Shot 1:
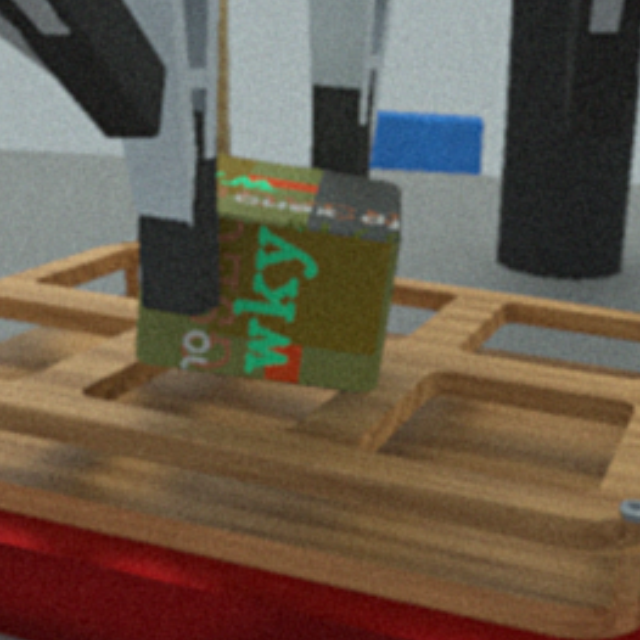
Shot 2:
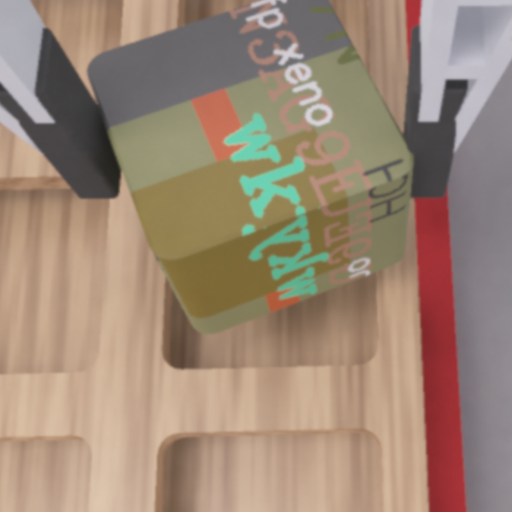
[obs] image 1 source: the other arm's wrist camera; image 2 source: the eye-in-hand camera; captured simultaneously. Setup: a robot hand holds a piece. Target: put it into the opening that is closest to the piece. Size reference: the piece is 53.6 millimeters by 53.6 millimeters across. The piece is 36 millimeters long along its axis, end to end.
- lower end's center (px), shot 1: (269, 335)
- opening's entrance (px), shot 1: (235, 375)
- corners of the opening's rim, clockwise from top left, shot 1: (71, 394), (199, 329), (378, 359), (282, 434)
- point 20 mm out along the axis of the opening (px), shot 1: (234, 298)
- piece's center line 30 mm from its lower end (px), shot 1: (283, 217)
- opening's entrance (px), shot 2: (270, 265)
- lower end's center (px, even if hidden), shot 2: (267, 209)
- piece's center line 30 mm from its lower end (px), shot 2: (249, 130)
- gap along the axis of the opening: 0.0122 m
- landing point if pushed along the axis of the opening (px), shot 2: (273, 229)
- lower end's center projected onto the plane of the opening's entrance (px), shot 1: (269, 382)

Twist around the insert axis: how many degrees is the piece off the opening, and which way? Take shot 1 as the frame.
22°, counterclockwise

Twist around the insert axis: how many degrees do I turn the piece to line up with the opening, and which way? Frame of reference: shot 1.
22°, clockwise

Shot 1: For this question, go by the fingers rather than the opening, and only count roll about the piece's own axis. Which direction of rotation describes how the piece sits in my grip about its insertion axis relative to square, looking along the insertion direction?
Counterclockwise

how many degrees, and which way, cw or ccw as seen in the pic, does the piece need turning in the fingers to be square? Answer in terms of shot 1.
24° cw

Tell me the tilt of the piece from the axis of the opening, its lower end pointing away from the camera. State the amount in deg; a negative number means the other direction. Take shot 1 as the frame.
4

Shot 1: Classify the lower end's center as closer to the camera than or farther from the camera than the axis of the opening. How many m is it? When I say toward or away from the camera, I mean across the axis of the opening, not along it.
closer, 0.0054 m
